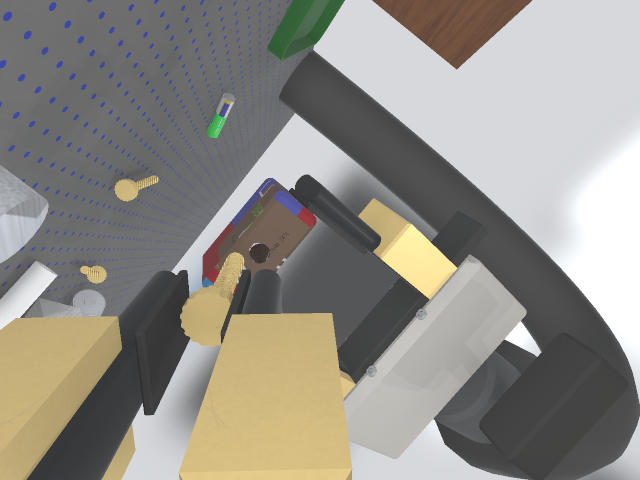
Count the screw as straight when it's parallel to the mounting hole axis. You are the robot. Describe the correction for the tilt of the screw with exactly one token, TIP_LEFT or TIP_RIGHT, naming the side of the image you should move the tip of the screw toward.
TIP_LEFT
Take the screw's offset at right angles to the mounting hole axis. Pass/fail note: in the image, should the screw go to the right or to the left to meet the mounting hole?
To the right
